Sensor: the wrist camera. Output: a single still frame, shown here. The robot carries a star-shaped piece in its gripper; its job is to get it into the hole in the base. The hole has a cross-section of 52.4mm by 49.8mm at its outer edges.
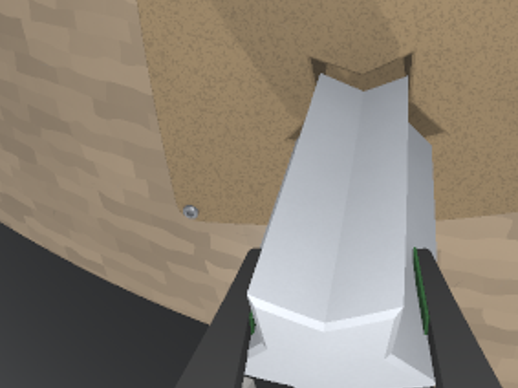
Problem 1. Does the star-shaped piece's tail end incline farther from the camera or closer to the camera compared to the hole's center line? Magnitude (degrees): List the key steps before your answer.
If it were straight, the star-shaped piece would be seen about 31° from end-on
It's seen about 31° from end-on
Its tail end leans 31 - 31 = 0°
So: 0°
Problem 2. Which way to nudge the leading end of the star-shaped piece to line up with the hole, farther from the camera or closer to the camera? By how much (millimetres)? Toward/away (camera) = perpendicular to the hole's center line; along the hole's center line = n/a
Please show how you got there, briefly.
Tip at (363, 123), hole at (364, 117)
Gap along the axis ≈ 7.9 mm
Pushed straight in, it lands at (364, 111)
Its miss has a component of 5.7 px closer to the camera
Scale that way ≈ 2.57 px/mm
Offset = 5.7 / 2.57 = 2.2 mm
So: farther, 2.2 mm
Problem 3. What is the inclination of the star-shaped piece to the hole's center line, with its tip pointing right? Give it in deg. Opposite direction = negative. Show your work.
Tip at (363, 123)
50 mm back along its center line: (348, 224)
If it were straight, that would be at (361, 224)
The difference has a component of 12.4 px left
At about 4.17 px/mm, that's 12.4 / 4.17 = 3.0 mm
Its tail end leans asin(3.0 / 50) = 3° that way, so its tip points right
So: 3
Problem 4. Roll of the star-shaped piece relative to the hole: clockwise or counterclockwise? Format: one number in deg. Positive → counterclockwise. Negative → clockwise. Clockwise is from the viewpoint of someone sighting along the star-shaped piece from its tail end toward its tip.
-3
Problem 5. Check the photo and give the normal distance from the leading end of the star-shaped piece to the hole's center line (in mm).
2.2 mm
